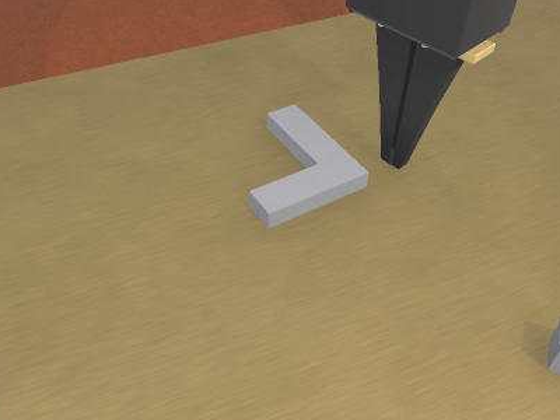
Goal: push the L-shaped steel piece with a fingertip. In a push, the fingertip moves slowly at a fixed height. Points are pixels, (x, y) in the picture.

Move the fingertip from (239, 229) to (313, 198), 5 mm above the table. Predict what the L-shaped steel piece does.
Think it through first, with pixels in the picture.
In the picture, it goes mostly right.
The center of mass is at (307, 165).
The push's line passes below the center of mass.
Pushing right, below the center of mass, turns it counterclockwise.
Answer: It slides, and turns counterclockwise by about 20° (seen from above).
